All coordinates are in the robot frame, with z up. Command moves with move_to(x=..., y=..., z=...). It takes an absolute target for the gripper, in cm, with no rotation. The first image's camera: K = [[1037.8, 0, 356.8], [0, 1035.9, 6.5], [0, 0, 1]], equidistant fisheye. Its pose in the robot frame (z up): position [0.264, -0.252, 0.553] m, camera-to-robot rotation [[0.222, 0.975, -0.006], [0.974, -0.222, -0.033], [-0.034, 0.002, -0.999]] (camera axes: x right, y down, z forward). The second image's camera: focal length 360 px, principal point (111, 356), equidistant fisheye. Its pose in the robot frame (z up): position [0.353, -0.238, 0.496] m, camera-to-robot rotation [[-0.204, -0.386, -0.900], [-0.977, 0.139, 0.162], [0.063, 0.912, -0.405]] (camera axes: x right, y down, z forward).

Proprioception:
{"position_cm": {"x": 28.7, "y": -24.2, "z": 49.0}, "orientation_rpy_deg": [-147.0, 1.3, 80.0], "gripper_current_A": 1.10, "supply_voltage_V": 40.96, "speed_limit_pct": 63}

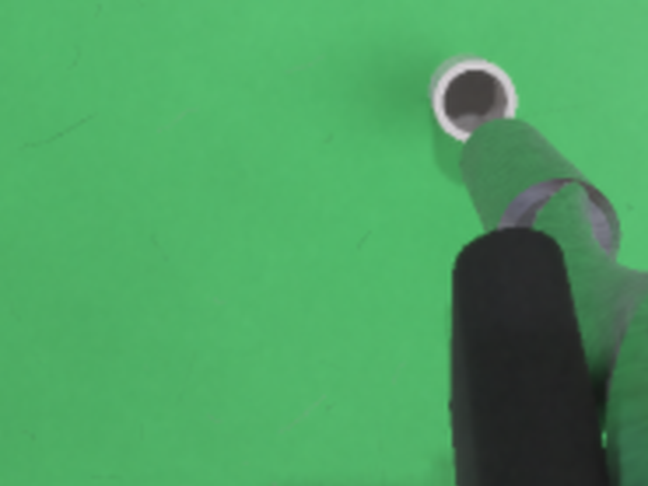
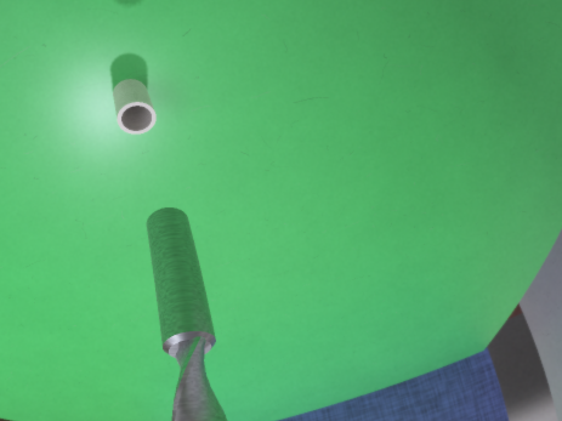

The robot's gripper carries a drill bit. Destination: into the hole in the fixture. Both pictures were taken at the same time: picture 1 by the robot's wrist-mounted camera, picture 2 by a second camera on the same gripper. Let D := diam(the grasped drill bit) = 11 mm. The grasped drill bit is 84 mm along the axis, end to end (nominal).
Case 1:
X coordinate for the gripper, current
28.7

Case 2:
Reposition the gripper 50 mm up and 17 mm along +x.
move_to(x=30.4, y=-24.2, z=54.0)
